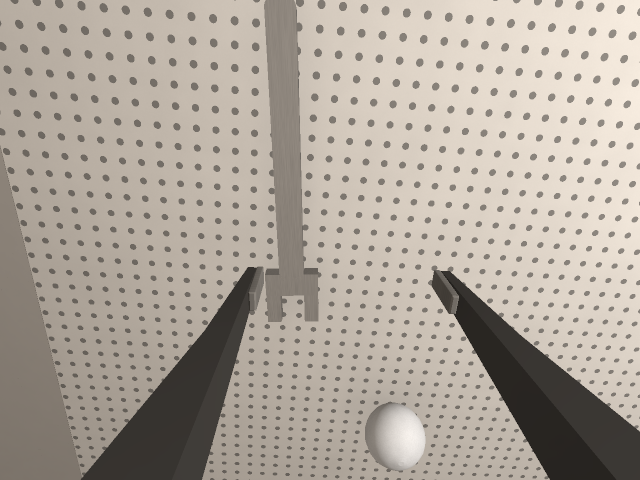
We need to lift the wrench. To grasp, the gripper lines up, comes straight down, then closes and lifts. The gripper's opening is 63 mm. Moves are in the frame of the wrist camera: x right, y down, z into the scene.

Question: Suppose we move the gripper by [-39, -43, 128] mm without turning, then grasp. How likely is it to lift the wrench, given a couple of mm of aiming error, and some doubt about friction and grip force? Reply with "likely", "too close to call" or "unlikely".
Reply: unlikely

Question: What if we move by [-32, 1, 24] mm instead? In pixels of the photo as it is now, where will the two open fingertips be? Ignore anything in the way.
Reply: [200, 270] and [343, 273]

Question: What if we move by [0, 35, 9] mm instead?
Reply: [267, 361] and [425, 363]

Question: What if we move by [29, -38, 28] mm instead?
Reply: [338, 184] and [477, 188]

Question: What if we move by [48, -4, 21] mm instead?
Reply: [383, 259] and [527, 262]
